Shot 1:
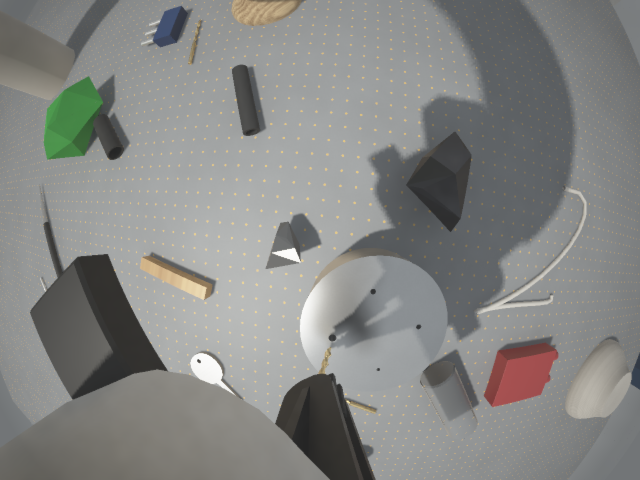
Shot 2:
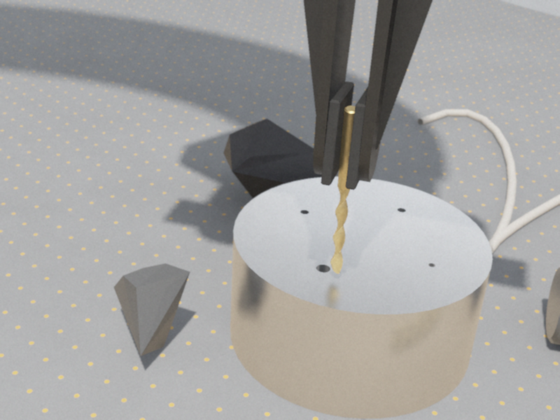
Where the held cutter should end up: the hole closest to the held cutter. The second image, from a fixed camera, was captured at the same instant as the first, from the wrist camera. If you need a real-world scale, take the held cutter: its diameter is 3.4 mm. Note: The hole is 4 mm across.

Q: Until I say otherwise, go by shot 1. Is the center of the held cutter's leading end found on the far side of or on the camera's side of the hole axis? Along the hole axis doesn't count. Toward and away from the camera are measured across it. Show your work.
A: Shot 1: leading end at (329,349), hole at (332,337)
Shot 2: leading end at (335,270), hole at (323,268)
Let g be the gap along the axis, d the offset away from shot 1's camera, and s the offset to the right in shot 1
s ≈ -0.9 mm
In shot 1 it looks 6.1 mm out along the axis: 0.43 g + 0.9 d + 0.01 s = 6.1
In shot 2 it looks -0.1 mm out along the axis: 0.83 g - 0.37 d + 0.41 s = -0.1
Solving: g = 2.8 mm, d = 5.5 mm
=> far side
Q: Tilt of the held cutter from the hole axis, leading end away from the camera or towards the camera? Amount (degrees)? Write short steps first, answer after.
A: If it were straight, the held cutter would be seen about 28° from end-on
It's seen about 33° from end-on
Its back end leans 33 - 28 = 5° away from the camera, so its leading end points towards the camera
=> 5° towards
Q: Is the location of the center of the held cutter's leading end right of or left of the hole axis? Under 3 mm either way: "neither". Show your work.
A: Leading end at (329,349), hole at (332,337)
Gap along the axis ≈ 2.8 mm
Pushed straight in, it lands at (329,347)
Its miss has a component of 1.8 px left
Scale that way ≈ 1.96 px/mm
Offset = 1.8 / 1.96 = 0.9 mm
=> neither
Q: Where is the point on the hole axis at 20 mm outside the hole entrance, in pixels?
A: (330,356)
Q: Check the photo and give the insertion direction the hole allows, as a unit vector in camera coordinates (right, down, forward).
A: [0.08, -0.07, 0.99]
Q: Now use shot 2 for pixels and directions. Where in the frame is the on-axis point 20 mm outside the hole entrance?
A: (329,206)
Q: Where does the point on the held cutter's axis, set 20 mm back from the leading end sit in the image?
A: (341,211)
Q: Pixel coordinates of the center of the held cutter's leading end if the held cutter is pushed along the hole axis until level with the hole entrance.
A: (334,278)
